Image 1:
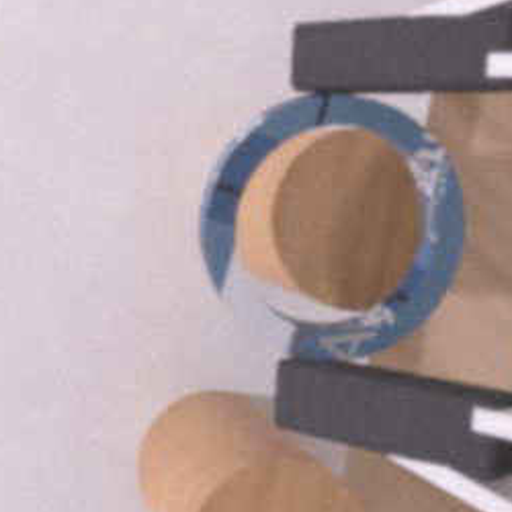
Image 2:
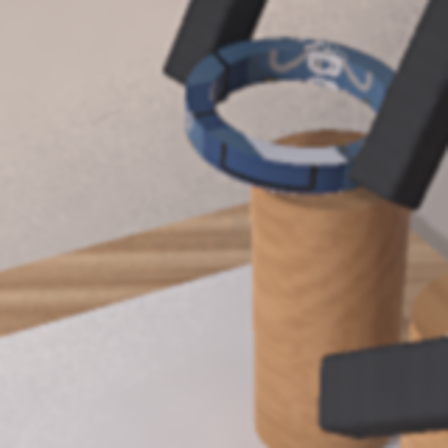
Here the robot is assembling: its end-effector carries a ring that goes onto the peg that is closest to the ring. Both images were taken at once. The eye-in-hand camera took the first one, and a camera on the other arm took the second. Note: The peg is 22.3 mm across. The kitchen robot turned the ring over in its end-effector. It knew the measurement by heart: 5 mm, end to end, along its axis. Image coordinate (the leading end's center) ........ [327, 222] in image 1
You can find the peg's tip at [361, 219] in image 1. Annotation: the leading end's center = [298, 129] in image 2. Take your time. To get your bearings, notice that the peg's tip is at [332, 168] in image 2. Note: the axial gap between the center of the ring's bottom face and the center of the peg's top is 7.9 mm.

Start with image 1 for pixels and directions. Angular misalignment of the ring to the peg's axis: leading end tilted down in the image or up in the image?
up

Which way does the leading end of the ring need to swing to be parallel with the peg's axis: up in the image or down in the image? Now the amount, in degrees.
down, 6°

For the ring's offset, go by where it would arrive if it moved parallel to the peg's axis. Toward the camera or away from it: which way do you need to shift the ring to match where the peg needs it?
Away
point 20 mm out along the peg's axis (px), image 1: [419, 228]
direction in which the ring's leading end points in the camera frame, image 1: [-0.22, -0.08, 0.97]
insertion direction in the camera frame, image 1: [-0.23, 0.03, 0.97]
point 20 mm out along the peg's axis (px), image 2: [337, 21]
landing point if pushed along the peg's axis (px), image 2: [297, 184]
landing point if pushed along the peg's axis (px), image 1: [309, 219]

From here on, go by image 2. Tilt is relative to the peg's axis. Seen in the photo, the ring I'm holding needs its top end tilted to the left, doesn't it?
Yes
